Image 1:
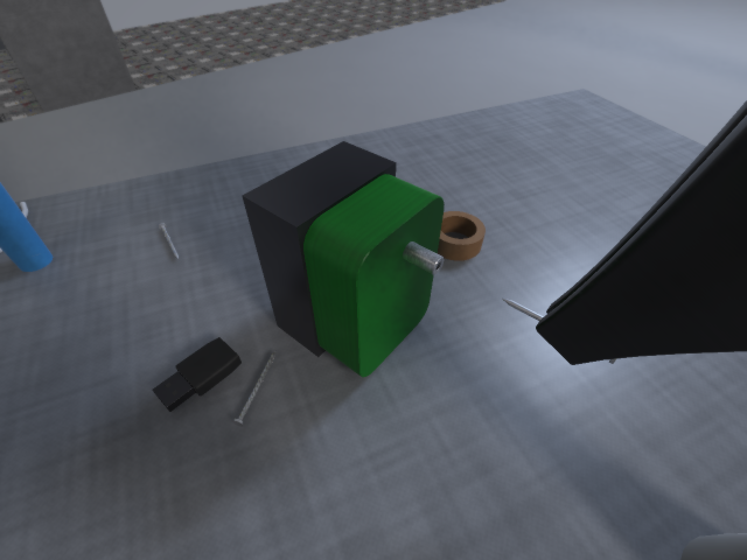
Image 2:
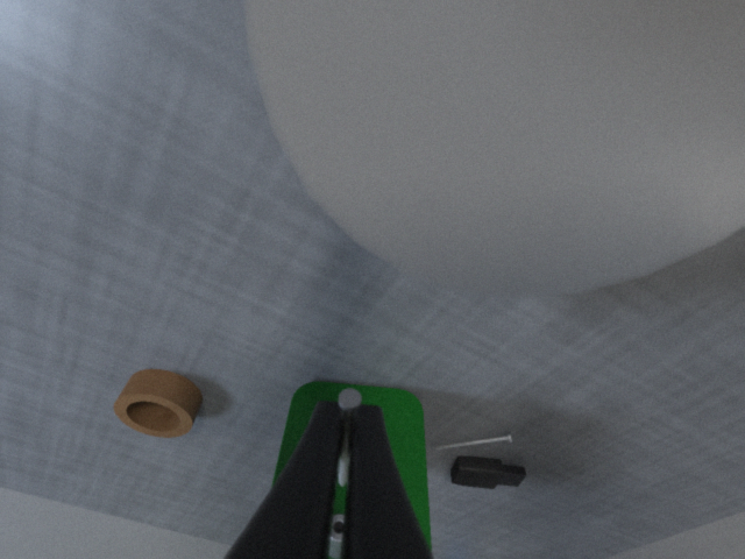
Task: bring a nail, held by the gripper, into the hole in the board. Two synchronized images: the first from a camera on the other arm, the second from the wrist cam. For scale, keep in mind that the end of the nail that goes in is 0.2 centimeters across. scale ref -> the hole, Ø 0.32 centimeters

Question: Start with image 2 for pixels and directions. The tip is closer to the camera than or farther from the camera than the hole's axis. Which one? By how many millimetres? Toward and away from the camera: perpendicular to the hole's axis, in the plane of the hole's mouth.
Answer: 0.0 mm

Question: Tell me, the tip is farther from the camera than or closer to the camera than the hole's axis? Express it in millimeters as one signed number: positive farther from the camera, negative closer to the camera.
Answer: 0.0

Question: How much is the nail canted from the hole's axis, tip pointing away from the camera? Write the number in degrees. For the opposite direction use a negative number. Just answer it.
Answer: 0

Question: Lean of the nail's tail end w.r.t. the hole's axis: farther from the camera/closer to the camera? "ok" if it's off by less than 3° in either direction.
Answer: ok

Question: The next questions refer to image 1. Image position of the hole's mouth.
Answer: [438, 266]

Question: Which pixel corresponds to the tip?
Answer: [502, 298]

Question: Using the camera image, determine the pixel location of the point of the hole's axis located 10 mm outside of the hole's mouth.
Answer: [463, 279]

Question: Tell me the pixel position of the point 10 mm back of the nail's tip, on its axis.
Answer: [531, 313]

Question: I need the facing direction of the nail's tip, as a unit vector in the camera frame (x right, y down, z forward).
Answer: [-0.77, -0.46, 0.44]

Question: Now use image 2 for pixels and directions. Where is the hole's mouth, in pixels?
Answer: [339, 526]

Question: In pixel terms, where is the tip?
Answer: [342, 486]

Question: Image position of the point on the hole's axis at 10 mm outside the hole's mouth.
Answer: [340, 511]

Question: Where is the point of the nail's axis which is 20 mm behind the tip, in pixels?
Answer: [346, 442]

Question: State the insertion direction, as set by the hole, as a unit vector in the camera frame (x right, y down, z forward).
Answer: [-0.09, 0.77, 0.63]

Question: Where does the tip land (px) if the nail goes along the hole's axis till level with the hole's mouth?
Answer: [338, 526]

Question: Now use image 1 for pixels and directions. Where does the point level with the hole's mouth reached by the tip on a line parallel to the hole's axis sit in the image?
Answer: [439, 265]
